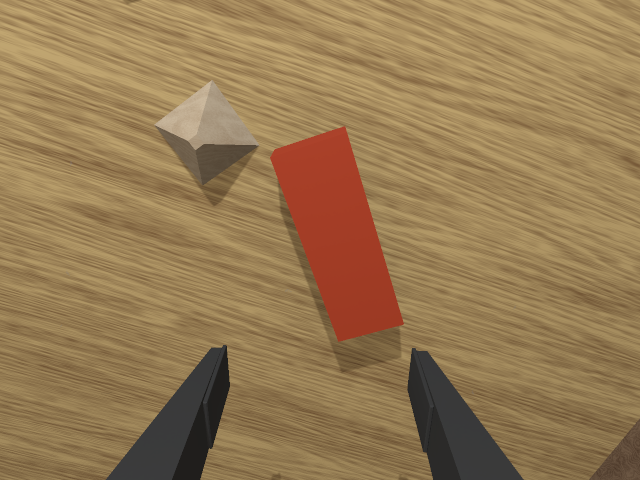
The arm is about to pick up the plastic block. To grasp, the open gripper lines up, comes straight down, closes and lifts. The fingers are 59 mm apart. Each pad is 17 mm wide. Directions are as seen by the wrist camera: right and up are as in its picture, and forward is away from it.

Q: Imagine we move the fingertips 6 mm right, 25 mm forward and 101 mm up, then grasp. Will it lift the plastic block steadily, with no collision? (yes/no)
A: no

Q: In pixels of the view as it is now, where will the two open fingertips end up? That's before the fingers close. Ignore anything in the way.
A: (258, 83) and (411, 85)

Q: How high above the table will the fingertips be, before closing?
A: 9 mm
